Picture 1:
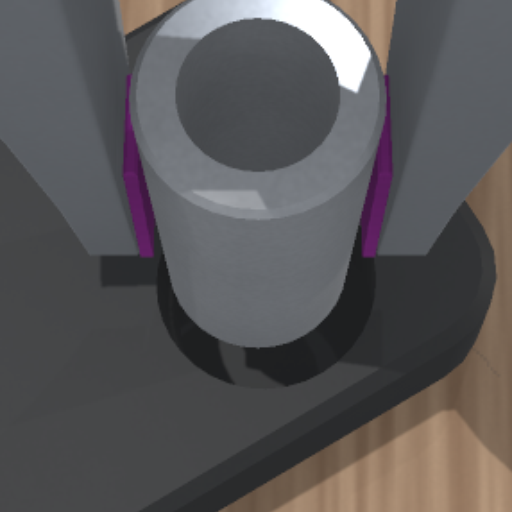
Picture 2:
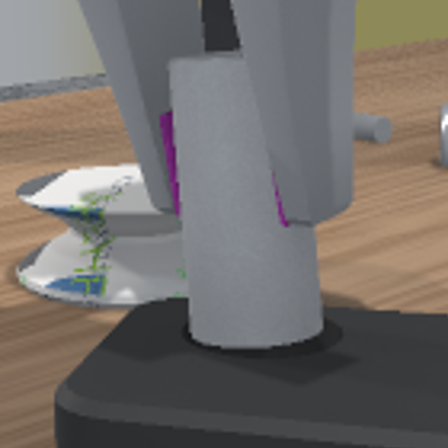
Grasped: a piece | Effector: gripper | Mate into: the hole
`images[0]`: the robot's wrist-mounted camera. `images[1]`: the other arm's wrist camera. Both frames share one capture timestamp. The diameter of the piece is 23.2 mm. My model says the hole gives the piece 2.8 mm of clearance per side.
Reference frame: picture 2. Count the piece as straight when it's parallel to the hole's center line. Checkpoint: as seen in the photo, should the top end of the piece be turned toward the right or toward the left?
right
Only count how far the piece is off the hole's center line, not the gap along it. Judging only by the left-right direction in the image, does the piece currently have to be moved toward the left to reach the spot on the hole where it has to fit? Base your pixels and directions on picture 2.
No
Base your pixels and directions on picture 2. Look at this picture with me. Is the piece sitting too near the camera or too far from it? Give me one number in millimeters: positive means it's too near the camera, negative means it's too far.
+2 mm
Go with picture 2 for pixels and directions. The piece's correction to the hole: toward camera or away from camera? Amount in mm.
Away from camera, 2 mm.
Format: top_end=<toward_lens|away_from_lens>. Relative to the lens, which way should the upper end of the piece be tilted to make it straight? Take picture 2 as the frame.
top_end=toward_lens
